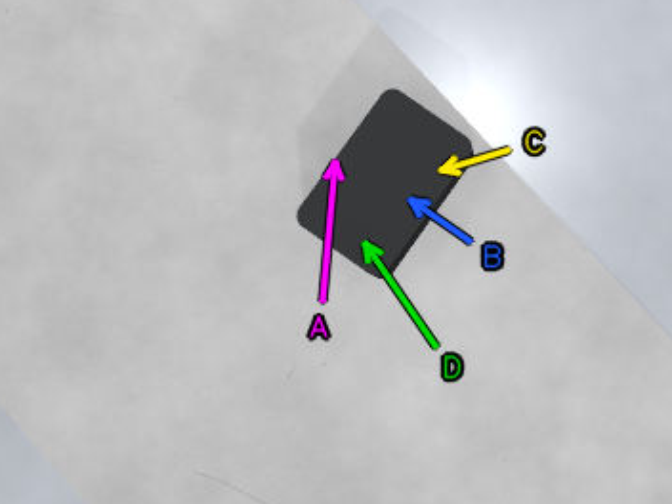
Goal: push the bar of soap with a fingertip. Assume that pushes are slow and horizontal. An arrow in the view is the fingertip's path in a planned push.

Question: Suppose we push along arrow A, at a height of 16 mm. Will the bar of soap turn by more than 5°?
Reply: Yes.
